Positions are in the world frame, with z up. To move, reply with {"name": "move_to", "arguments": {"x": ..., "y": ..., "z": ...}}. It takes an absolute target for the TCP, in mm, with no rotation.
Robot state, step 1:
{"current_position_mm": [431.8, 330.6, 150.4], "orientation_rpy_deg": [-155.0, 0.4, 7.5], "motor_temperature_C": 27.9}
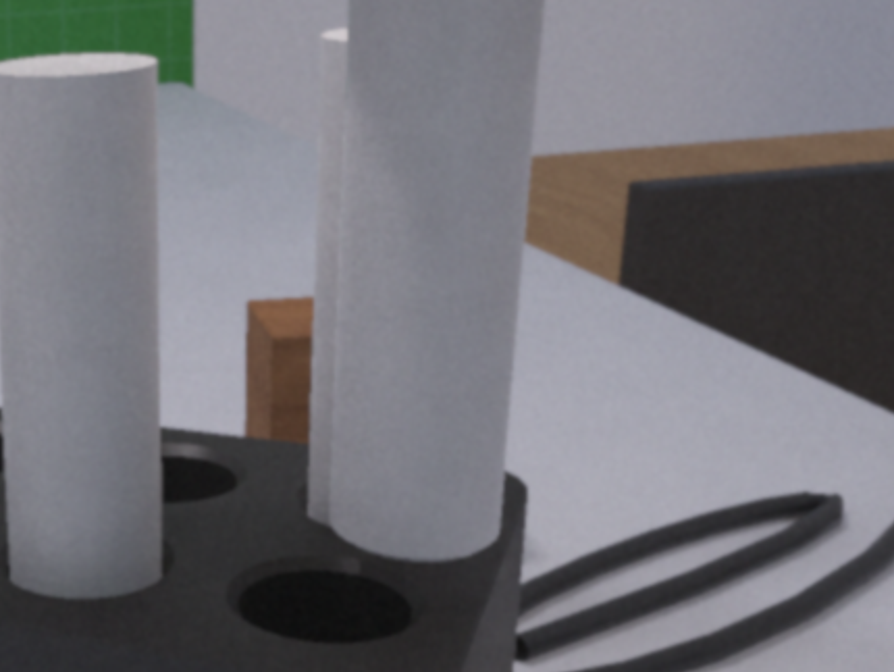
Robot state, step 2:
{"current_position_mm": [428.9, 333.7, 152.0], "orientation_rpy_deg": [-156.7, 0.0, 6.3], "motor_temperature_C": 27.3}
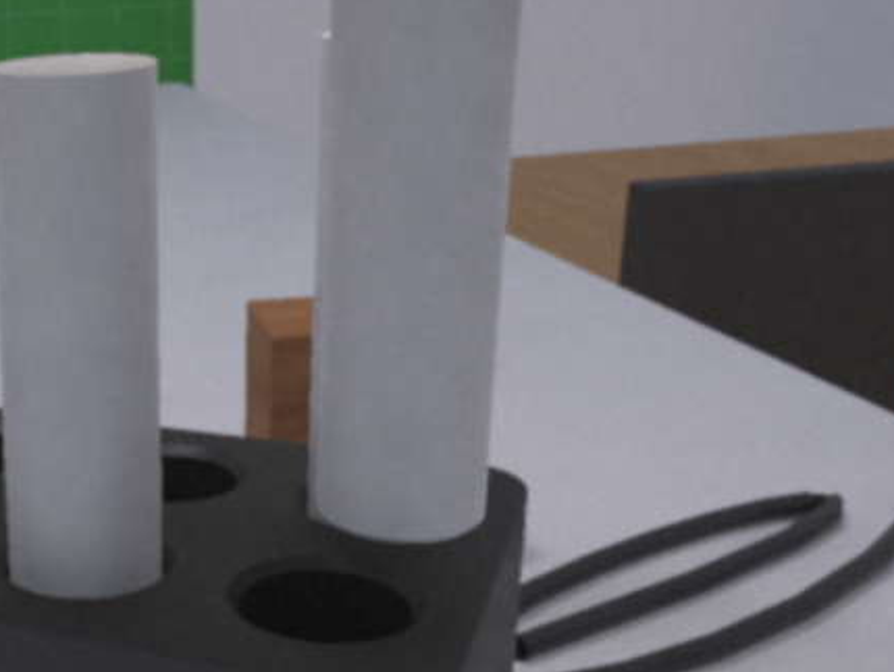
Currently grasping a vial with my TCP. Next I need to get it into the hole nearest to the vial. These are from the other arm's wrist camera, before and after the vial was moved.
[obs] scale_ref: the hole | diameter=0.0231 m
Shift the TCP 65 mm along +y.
{"name": "move_to", "arguments": {"x": 428.9, "y": 398.7, "z": 152.0}}
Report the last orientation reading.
[-156.7, 0.0, 6.3]
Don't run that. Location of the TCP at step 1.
[431.8, 330.6, 150.4]
